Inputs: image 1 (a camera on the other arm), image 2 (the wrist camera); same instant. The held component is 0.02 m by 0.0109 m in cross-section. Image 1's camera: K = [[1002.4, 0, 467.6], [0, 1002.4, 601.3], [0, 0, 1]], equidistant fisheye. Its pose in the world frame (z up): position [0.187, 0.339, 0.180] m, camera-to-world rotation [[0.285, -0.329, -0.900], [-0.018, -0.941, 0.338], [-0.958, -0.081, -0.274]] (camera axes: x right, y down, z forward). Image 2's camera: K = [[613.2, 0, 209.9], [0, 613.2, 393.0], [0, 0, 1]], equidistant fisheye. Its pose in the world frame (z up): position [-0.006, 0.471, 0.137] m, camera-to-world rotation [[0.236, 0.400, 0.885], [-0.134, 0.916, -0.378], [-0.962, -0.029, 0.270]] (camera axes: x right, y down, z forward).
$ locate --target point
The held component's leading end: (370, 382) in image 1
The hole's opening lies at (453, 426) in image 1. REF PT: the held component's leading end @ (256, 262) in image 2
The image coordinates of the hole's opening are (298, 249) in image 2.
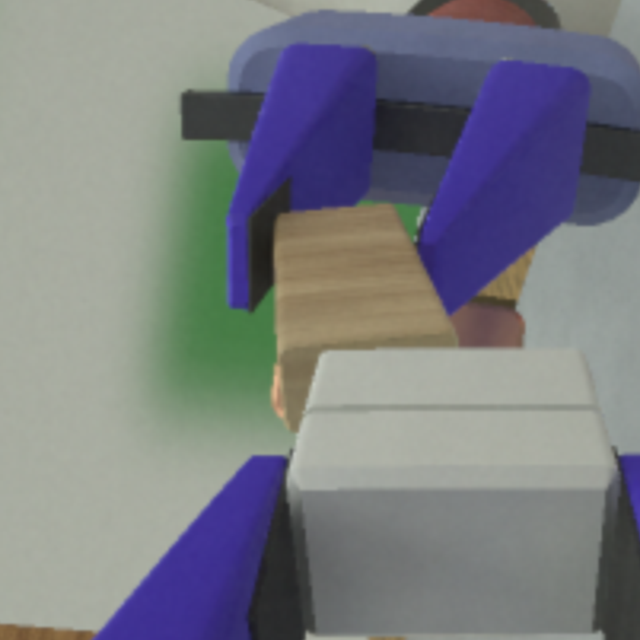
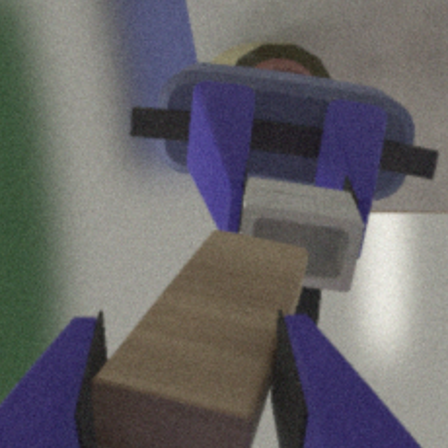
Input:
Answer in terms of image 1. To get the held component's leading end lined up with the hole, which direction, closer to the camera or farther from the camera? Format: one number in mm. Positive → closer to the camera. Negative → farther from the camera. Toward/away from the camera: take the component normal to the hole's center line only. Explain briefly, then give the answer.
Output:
Tip at (370, 382), hole at (453, 426)
Gap along the axis ≈ 10.8 mm
Pushed straight in, it lands at (363, 427)
Its miss has a component of 8.0 px farther from the camera
Scale that way ≈ 8.65 px/mm
Offset = 8.0 / 8.65 = 0.9 mm
So: 0.9
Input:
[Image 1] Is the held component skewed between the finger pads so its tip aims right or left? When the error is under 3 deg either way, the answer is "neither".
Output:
Right
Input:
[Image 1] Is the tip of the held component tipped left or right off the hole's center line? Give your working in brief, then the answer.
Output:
Tip at (370, 382)
50 mm back along its center line: (340, 254)
If it were straight, that would be at (393, 245)
The difference has a component of 52.2 px left
At about 6.43 px/mm, that's 52.2 / 6.43 = 8.1 mm
Its tail end leans asin(8.1 / 50) = 9° that way, so its tip points right
So: Right
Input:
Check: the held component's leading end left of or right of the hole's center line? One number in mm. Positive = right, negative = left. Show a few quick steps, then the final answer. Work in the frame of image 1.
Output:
Tip at (370, 382), hole at (453, 426)
Gap along the axis ≈ 10.8 mm
Pushed straight in, it lands at (363, 427)
Its miss has a component of 89.7 px left
Scale that way ≈ 9.85 px/mm
Offset = 89.7 / 9.85 = 9.1 mm
So: -9.1
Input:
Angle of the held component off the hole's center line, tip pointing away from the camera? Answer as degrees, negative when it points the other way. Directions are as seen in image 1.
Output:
-2
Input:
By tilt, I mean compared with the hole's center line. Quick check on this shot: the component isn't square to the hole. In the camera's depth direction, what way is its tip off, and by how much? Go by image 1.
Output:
Toward the camera, 2°
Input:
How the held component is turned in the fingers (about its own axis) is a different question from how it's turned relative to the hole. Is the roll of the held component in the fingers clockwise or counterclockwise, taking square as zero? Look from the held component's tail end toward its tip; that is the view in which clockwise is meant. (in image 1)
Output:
Clockwise
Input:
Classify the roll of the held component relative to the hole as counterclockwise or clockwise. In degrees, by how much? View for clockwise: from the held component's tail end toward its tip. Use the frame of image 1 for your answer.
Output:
Clockwise, 1 deg
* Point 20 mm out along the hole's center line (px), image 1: (452, 347)
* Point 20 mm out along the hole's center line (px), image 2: (303, 288)
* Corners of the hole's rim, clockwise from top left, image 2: (254, 217), (351, 231), (340, 281), (247, 267)
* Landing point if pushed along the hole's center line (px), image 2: (257, 243)
